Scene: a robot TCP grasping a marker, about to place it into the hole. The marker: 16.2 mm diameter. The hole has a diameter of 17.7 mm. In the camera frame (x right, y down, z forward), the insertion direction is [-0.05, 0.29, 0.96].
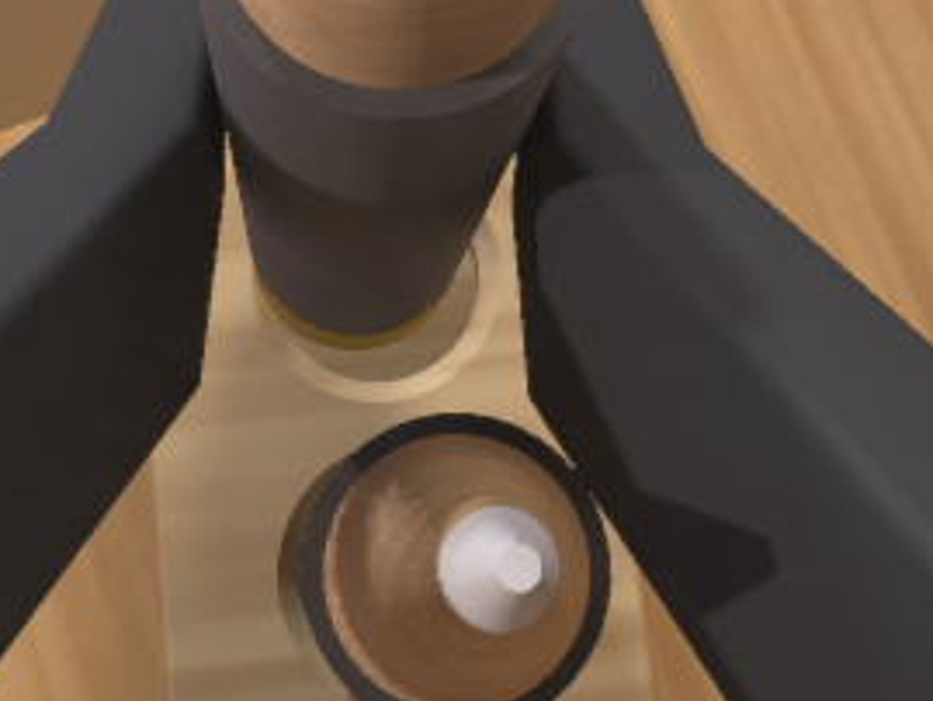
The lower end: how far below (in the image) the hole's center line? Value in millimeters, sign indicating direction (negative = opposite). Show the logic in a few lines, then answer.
Lower end at (354, 248), hole at (377, 274)
Gap along the axis ≈ 10.9 mm
Pushed straight in, it lands at (352, 268)
Its miss has a component of 5.7 px up in the image
Scale that way ≈ 11.85 px/mm
Offset = 5.7 / 11.85 = 0.5 mm
Final answer: -0.5
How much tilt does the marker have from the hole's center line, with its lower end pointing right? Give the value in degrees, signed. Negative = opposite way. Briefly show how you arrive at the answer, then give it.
Lower end at (354, 248)
50 mm back along its center line: (371, 112)
If it were straight, that would be at (369, 107)
The difference has a component of 2.7 px right
At about 18.03 px/mm, that's 2.7 / 18.03 = 0.1 mm
Its upper end leans asin(0.1 / 50) = 0° that way
Final answer: 0
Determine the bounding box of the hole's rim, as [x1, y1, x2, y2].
[272, 171, 481, 380]
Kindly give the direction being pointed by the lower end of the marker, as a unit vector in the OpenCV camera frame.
[-0.05, 0.28, 0.96]
